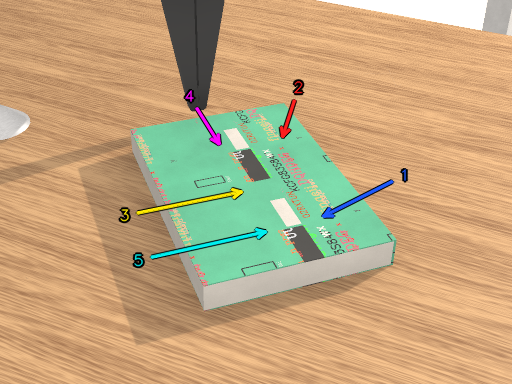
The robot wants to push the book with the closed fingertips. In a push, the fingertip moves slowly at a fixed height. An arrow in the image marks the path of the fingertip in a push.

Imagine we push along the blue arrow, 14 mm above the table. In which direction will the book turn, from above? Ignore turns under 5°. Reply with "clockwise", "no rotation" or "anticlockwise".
clockwise
